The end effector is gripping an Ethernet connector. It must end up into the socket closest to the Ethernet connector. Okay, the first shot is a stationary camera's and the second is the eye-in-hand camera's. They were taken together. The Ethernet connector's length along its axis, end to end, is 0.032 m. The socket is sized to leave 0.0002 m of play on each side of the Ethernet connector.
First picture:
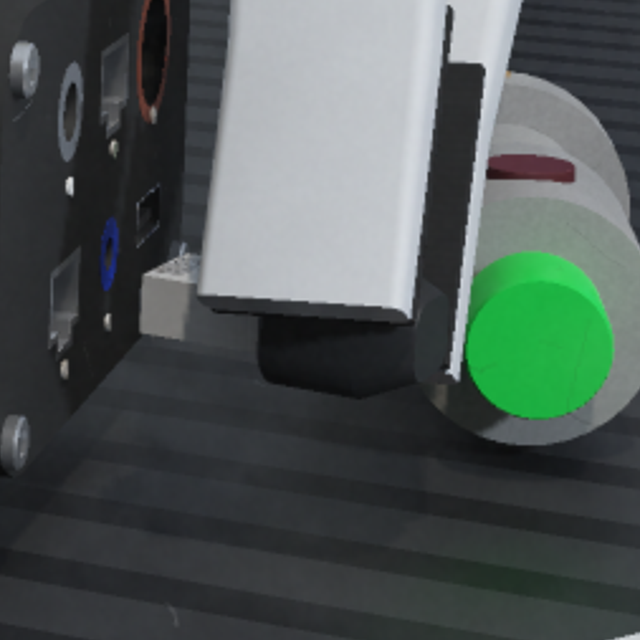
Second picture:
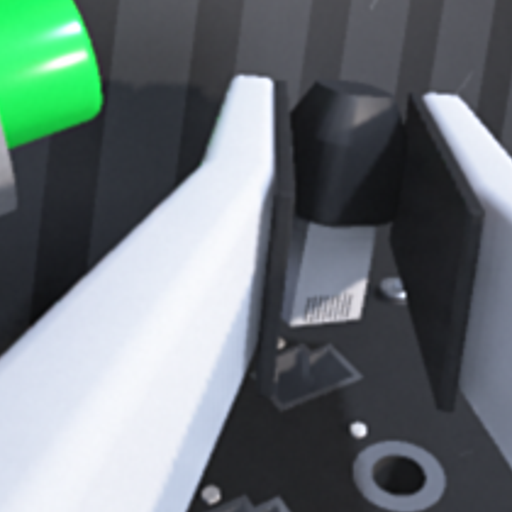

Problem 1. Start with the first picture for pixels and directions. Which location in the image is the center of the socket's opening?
(65, 296)
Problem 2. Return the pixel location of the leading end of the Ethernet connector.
(162, 292)
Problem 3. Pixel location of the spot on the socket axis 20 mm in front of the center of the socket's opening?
(239, 312)
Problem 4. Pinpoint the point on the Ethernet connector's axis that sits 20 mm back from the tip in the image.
(327, 320)
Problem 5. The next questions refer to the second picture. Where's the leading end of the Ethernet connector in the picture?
(312, 311)
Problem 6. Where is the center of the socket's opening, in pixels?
(306, 375)
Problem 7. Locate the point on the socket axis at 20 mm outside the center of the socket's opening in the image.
(306, 248)
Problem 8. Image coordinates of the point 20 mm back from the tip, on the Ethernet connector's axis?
(338, 173)
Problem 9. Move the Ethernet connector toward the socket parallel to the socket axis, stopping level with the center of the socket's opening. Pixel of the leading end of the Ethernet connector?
(311, 382)
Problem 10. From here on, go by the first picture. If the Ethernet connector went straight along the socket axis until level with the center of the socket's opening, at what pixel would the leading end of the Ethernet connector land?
(65, 283)
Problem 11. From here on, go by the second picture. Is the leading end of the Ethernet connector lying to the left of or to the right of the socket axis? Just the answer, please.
right
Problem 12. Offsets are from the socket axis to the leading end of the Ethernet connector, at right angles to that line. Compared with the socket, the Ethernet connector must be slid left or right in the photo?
Left
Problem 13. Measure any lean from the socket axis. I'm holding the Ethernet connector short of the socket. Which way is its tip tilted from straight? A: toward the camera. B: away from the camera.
A
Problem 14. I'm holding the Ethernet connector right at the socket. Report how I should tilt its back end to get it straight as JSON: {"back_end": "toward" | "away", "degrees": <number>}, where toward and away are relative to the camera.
{"back_end": "toward", "degrees": 8}
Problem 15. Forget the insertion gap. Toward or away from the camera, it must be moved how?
Away from the camera
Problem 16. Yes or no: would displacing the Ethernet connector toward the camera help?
No
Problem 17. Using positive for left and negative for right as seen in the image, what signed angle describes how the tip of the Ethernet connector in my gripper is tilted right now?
11°
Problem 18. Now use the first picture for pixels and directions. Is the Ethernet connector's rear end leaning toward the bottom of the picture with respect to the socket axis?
yes
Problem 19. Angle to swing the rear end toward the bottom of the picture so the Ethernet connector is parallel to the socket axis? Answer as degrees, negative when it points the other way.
-4
